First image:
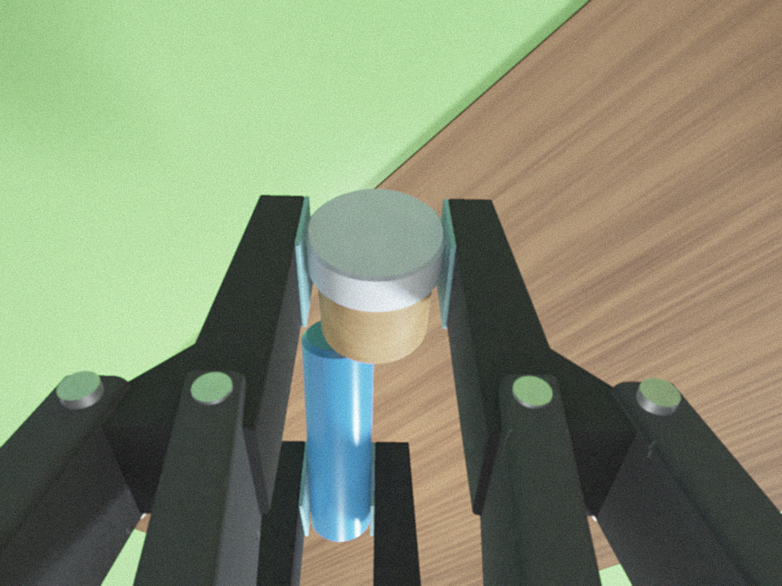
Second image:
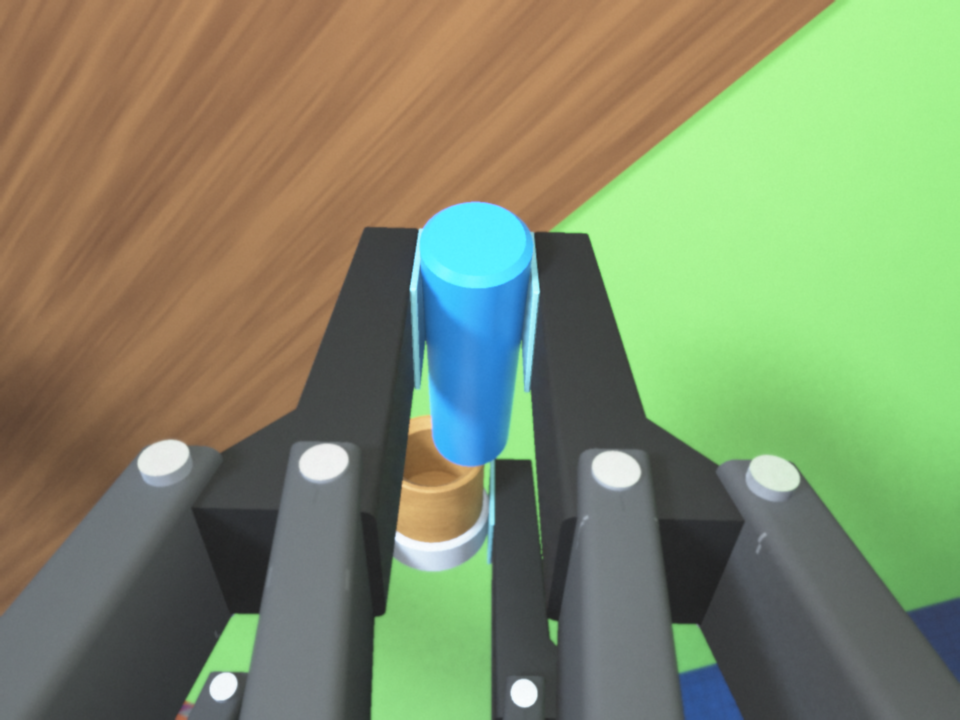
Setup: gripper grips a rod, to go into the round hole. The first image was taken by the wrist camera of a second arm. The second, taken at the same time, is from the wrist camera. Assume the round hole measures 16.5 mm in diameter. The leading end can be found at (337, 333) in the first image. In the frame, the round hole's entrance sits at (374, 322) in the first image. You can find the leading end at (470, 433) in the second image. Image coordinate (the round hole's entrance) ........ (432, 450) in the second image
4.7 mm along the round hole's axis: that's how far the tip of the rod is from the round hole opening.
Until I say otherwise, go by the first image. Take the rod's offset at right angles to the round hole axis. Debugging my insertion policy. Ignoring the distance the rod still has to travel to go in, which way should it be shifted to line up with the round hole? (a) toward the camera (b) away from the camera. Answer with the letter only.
a
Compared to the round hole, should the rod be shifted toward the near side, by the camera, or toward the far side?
Toward the near side, 1.0 mm.
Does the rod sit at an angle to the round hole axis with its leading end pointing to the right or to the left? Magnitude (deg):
1° right
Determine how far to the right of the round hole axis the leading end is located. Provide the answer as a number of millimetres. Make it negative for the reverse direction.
-8.0
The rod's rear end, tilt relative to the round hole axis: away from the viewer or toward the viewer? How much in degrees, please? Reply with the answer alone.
18° toward
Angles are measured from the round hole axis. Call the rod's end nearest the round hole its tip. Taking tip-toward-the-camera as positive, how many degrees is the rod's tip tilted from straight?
-18 degrees
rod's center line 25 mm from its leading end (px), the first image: (339, 421)
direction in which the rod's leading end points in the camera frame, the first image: [0.03, -0.87, -0.48]
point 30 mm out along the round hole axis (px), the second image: (429, 338)
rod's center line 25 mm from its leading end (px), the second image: (472, 370)
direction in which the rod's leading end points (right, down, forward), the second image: [-0.03, 0.54, 0.84]
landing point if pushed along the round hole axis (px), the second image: (470, 449)
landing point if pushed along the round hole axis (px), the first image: (336, 319)
